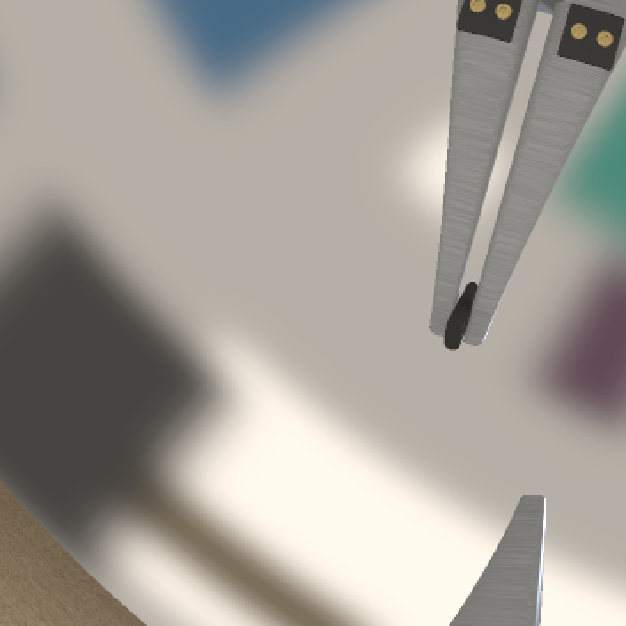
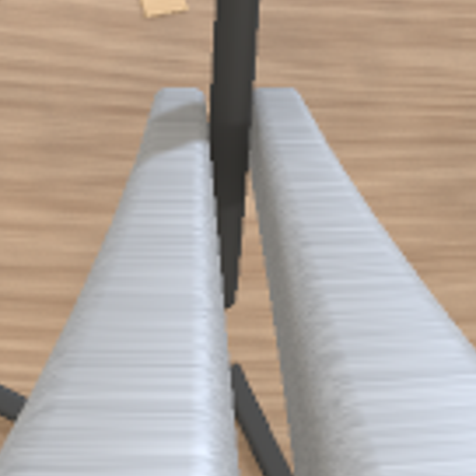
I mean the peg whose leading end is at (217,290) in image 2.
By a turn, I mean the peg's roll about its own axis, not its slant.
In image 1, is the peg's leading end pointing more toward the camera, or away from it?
toward
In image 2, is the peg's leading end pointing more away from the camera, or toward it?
away
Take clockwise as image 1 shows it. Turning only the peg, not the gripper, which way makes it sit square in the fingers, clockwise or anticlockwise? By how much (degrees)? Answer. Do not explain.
clockwise, 7°
